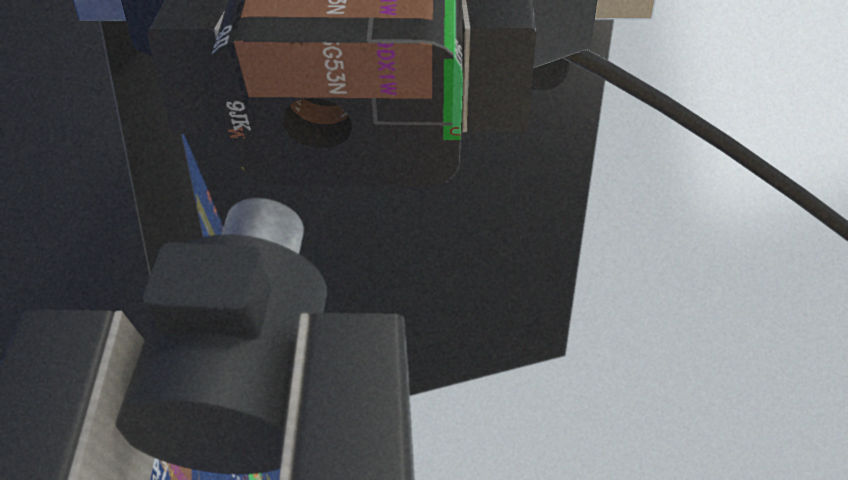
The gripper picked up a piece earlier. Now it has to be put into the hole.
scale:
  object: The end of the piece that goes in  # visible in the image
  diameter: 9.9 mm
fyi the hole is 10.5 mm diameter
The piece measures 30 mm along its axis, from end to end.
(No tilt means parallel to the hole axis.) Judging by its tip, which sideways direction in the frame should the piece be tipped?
Left
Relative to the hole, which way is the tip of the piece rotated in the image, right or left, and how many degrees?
Right, 3 degrees
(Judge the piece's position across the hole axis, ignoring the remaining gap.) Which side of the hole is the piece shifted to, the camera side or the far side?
The camera side, 2.6 mm.
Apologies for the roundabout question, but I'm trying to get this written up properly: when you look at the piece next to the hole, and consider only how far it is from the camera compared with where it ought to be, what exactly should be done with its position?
Move it farther from the camera
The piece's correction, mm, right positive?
4.6 mm
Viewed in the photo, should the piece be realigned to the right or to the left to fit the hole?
Right
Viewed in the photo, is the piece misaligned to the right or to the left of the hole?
Left
